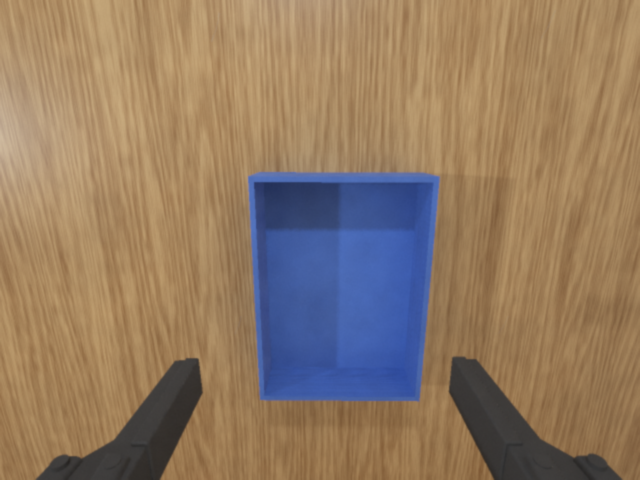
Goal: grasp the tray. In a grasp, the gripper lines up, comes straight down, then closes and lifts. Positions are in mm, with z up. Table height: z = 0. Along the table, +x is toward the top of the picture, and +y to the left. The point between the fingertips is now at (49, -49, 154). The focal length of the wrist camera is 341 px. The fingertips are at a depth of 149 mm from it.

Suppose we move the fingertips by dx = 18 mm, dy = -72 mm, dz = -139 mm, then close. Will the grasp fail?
No.

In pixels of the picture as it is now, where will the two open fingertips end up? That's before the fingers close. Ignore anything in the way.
(345, 247) and (479, 246)

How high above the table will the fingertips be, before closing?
16 mm
